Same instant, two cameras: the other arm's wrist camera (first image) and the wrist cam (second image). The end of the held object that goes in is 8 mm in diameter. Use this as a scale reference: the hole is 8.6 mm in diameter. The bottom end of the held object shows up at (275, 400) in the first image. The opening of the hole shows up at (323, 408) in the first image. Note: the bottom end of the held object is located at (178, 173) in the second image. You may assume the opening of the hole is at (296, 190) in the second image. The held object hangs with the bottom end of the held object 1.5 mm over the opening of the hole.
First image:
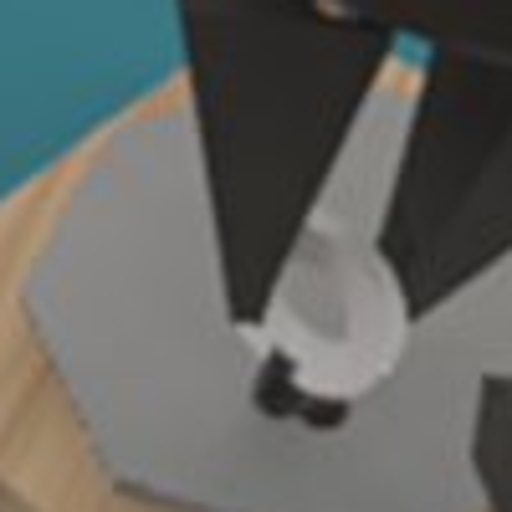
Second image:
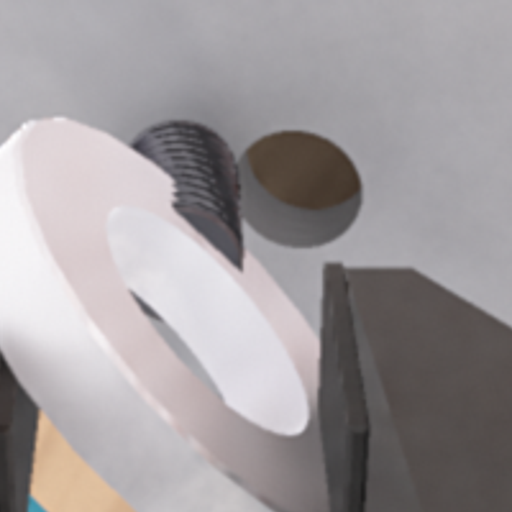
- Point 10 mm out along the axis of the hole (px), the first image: (327, 371)
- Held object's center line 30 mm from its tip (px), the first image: (325, 267)
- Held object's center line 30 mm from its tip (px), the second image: (178, 411)
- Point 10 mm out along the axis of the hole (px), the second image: (271, 265)
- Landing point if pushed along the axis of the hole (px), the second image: (183, 163)
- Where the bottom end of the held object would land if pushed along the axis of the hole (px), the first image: (274, 405)
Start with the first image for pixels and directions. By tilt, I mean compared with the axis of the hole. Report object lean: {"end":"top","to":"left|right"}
{"end":"top","to":"right"}
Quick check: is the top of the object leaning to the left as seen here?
No.
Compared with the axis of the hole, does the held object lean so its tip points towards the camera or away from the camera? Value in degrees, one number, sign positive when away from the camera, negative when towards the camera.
-6
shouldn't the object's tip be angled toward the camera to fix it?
no
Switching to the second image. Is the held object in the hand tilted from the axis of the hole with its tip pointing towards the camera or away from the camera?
Away
